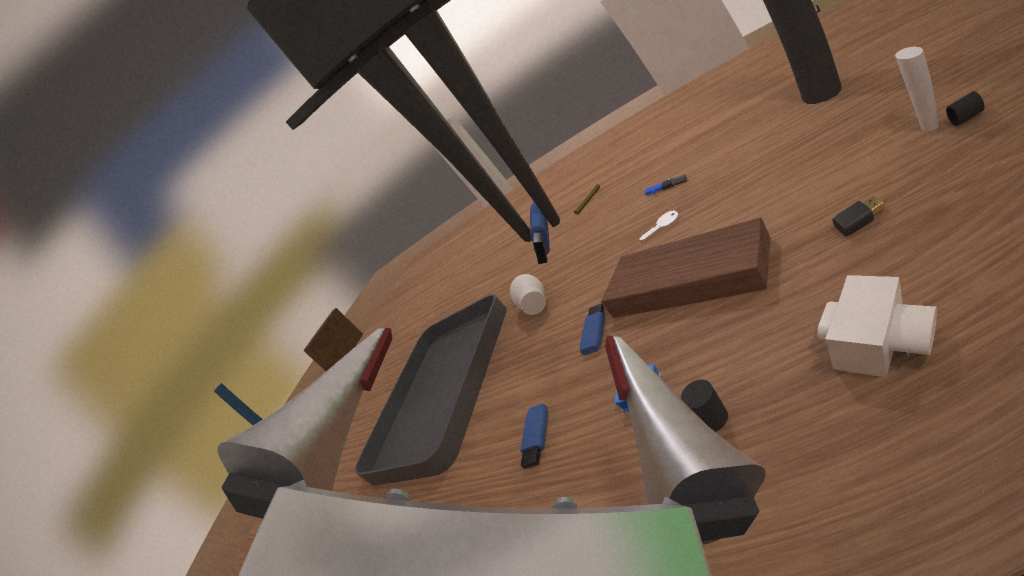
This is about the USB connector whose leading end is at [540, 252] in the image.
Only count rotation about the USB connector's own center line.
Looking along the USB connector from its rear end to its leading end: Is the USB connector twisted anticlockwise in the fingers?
Yes

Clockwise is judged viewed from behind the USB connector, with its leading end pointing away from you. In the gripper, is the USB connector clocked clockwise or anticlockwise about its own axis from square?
Anticlockwise
